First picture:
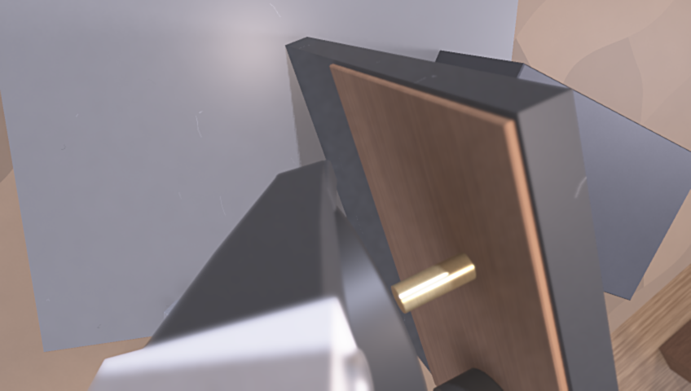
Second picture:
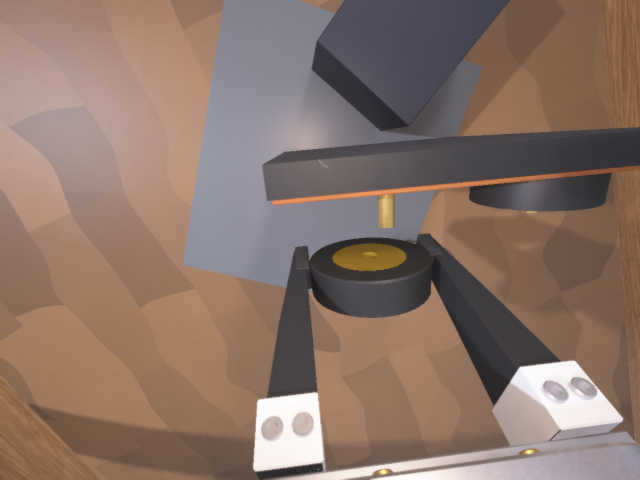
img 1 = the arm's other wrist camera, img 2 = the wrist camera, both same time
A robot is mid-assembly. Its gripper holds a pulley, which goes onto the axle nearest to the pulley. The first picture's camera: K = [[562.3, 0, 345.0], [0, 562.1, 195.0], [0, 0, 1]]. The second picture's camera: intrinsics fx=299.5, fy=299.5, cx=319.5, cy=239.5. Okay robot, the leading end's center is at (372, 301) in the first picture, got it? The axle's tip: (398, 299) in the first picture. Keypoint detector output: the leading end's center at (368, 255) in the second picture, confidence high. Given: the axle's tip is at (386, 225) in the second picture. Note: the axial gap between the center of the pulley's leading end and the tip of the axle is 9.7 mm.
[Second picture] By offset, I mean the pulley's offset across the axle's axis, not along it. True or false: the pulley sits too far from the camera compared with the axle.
False
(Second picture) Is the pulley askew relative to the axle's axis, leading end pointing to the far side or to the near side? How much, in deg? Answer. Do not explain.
0.0 deg
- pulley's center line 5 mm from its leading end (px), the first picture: (354, 310)
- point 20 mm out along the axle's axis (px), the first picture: (334, 331)
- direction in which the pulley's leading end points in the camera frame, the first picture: [0.90, -0.40, 0.18]
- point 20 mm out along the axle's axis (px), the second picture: (387, 262)
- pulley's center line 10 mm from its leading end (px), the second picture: (369, 274)
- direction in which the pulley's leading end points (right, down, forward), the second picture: [-0.08, -0.95, -0.31]
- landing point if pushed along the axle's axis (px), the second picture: (367, 236)
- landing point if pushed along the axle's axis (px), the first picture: (406, 285)
